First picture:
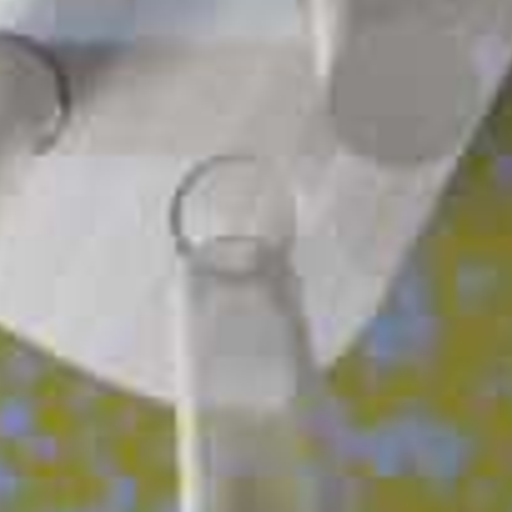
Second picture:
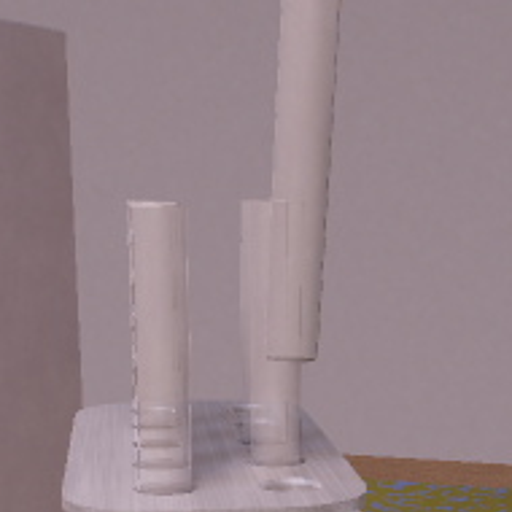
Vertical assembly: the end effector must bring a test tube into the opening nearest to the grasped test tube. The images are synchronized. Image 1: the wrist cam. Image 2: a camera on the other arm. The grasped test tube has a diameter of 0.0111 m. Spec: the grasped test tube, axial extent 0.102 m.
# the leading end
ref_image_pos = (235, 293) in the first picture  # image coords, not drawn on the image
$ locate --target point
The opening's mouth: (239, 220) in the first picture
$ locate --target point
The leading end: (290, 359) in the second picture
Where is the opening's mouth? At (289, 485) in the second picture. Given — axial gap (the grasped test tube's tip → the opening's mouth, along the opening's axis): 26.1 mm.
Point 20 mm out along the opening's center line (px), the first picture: (237, 275)
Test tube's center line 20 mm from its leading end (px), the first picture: (246, 368)
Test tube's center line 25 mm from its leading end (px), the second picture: (297, 230)
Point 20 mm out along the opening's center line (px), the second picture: (290, 389)
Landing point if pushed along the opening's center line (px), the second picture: (289, 485)
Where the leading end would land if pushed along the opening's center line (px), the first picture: (238, 220)
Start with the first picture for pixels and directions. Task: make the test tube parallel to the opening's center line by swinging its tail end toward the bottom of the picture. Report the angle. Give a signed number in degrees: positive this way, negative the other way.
-1
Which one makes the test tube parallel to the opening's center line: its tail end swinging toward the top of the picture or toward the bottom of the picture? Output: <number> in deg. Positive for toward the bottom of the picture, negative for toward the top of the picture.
-1
